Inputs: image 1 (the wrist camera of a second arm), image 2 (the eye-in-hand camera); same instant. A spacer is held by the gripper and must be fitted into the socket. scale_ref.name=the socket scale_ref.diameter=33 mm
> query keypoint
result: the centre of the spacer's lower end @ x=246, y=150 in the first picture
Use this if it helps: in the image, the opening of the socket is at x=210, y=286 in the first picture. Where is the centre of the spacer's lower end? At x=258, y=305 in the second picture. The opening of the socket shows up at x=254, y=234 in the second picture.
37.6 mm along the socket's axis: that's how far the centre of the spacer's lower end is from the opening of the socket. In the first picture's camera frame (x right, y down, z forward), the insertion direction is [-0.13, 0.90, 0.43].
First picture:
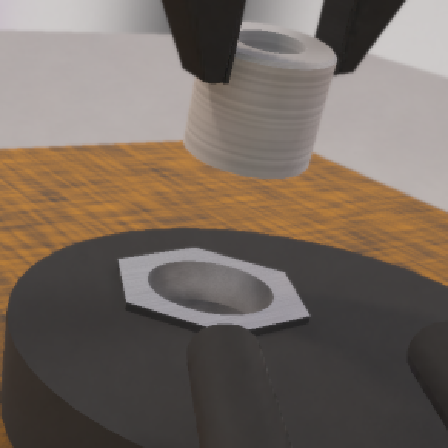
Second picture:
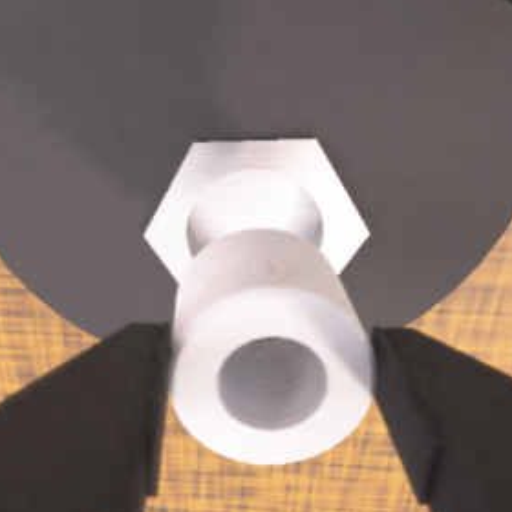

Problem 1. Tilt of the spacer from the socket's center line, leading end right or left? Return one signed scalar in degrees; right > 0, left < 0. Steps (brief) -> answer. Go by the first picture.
Leading end at x=246, y=150
20 mm back along its center line: x=264, y=69
If it were straight, that would be at x=261, y=65
The difference has a component of 3.5 px right
At about 4.41 px/mm, that's 3.5 / 4.41 = 0.8 mm
Its tail end leans asin(0.8 / 20) = 2° that way, so its leading end points left
=> -2
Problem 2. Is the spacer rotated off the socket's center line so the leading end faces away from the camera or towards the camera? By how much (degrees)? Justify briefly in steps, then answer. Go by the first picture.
Leading end at x=246, y=150
20 mm back along its center line: x=264, y=69
If it were straight, that would be at x=261, y=65
The difference has a component of 1.9 px towards the camera
At about 0.77 px/mm, that's 1.9 / 0.77 = 2.5 mm
Its tail end leans asin(2.5 / 20) = 7° that way, so its leading end points away from the camera
=> Away, 7°
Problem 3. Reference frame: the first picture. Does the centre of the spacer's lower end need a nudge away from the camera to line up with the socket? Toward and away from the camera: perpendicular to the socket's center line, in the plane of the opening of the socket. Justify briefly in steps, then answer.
The first picture: leading end at x=246, y=150, socket at x=210, y=286
The second picture: leading end at x=258, y=305, socket at x=254, y=234
Let g be the gap along the axis, d the offset away from the first picture's camera, and s the offset to the right in the first picture
s ≈ 2.6 mm
In the first picture it looks 33.2 mm out along the axis: 0.92 g + 0.39 d = 33.2
In the second picture it looks 0.6 mm across the axis (right is positive): -0.71 d - 0.71 s = 0.6
Solving: g = 37.5 mm, d = -3.4 mm
=> Yes
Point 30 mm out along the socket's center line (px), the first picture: x=230, y=175
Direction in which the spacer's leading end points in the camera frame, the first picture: [-0.15, 0.83, 0.54]
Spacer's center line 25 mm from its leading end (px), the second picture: x=271, y=380
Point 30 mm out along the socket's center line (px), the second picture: x=255, y=302
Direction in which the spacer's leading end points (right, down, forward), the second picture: [0.04, -0.40, 0.92]
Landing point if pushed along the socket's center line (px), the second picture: x=256, y=218
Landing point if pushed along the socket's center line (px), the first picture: x=219, y=293
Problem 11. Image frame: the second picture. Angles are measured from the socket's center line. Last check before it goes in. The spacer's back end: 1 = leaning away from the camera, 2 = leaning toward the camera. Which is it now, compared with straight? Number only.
2
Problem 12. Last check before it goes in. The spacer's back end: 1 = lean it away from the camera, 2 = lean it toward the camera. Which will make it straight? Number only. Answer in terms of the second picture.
1
